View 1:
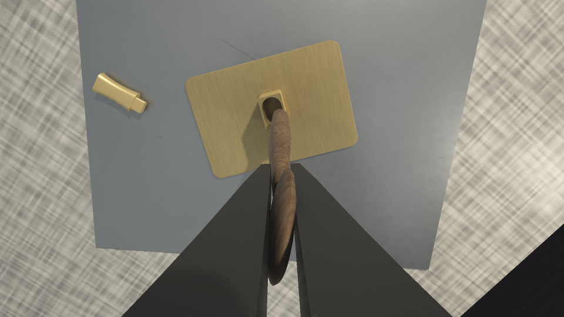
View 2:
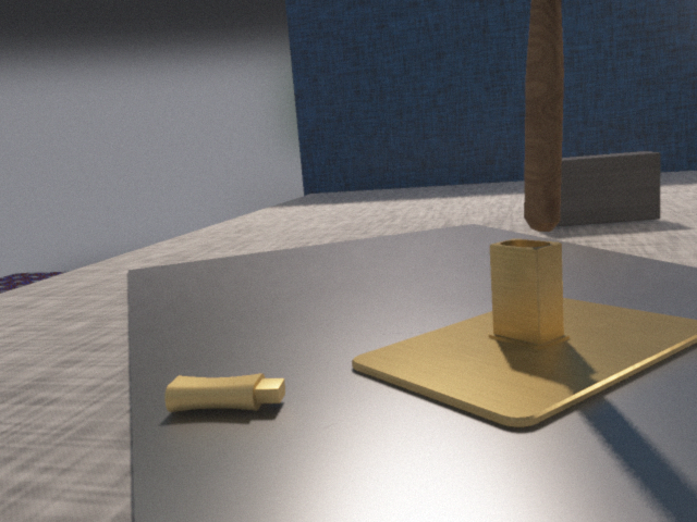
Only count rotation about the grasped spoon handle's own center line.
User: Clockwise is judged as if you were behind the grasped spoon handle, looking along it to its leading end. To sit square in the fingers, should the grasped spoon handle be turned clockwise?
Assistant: no
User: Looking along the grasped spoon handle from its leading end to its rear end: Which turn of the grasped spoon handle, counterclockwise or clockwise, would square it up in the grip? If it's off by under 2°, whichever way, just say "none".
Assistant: clockwise
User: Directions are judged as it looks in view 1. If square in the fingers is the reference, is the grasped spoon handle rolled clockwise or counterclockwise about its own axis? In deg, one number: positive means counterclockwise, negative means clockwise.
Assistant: -13
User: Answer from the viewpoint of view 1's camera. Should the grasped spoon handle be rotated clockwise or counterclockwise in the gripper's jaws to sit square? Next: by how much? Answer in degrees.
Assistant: counterclockwise, 13°
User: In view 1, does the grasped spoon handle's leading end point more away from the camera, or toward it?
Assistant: away
